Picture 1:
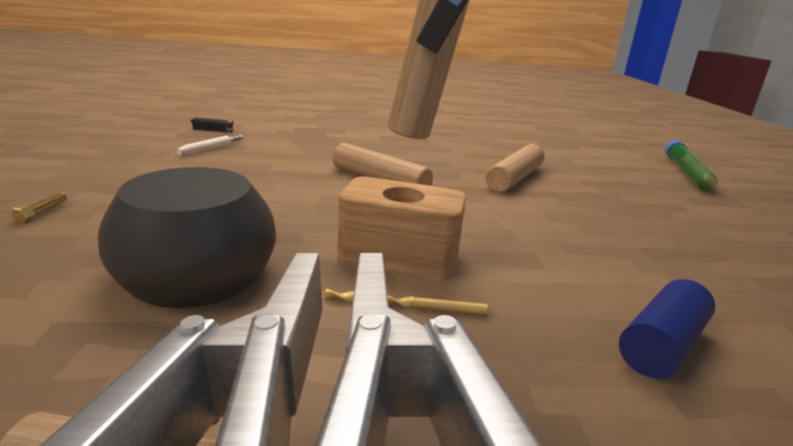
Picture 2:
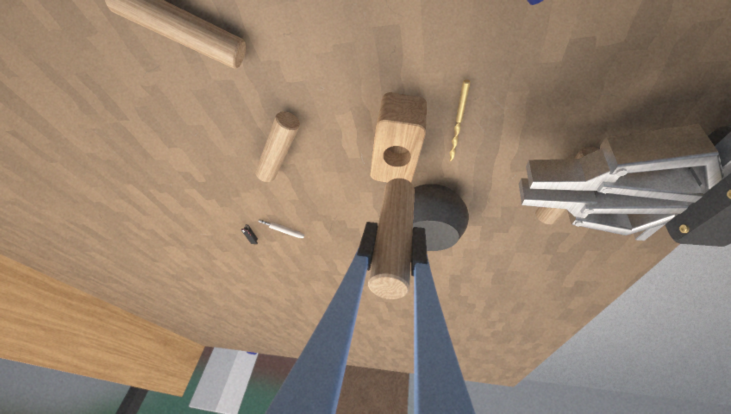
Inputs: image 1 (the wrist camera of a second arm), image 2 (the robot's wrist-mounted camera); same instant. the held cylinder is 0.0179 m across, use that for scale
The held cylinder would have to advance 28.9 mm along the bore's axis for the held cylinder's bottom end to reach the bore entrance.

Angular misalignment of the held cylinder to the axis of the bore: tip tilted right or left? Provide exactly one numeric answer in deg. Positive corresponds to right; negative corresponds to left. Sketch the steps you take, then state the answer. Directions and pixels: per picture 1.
Tip at (408, 132)
30 mm back along its center line: (428, 57)
If it were straight, that would be at (414, 55)
The difference has a component of 14.2 px right
At about 2.61 px/mm, that's 14.2 / 2.61 = 5.4 mm
Its rear end leans asin(5.4 / 30) = 10° that way, so its tip points left
Answer: -10
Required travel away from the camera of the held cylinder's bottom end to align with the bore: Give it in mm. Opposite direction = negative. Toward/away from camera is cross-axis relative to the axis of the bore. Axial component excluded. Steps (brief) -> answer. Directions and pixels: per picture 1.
Picture 1: tip at (408, 132), bore at (403, 194)
Picture 2: tip at (399, 189), bore at (396, 156)
Let g be the gap along the axis, d the offset away from picture 1's camera, and s the offset to the right in picture 1
s ≈ -0.3 mm
In picture 1 it looks 25.4 mm out along the axis: 0.93 g + 0.36 d = 25.4
In picture 2 it looks 4.1 mm across the axis (right is positive): -0.99 d - 0.11 s = 4.1
Solving: g = 28.9 mm, d = -4.1 mm
Answer: 4.1
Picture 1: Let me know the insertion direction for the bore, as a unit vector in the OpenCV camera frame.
[-0.07, 0.91, 0.41]
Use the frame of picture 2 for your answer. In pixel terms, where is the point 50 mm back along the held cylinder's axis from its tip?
(392, 252)
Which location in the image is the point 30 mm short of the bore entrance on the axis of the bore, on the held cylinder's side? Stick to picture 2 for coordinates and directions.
(392, 190)
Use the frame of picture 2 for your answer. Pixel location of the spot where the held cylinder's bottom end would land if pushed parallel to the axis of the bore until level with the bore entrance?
(402, 157)
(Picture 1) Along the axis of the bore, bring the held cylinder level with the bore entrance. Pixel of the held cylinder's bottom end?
(402, 197)
